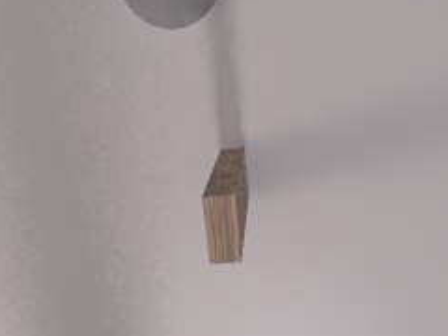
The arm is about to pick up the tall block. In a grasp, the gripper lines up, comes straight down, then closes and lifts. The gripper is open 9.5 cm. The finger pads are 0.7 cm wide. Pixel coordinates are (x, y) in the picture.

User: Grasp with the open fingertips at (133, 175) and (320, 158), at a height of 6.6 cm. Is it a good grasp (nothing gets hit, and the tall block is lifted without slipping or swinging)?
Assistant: Yes
